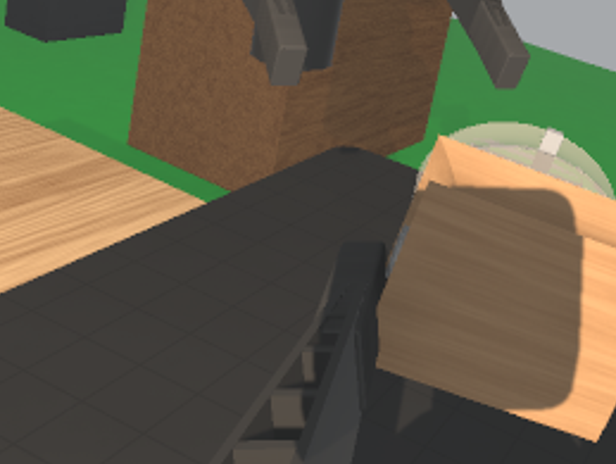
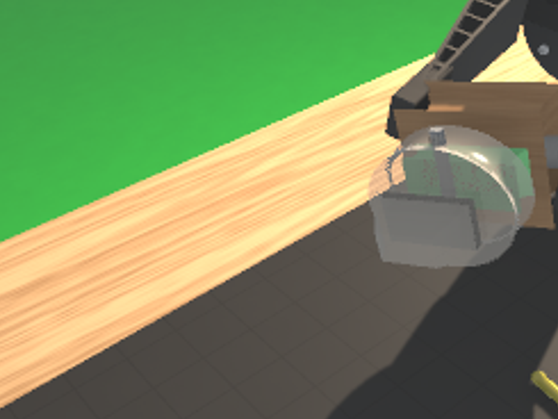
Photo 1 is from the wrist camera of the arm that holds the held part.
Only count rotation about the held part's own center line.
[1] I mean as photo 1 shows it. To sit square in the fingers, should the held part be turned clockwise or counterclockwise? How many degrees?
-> counterclockwise, 22.9°
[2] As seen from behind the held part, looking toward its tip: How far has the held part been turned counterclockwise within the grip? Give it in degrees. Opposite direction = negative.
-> -22.9
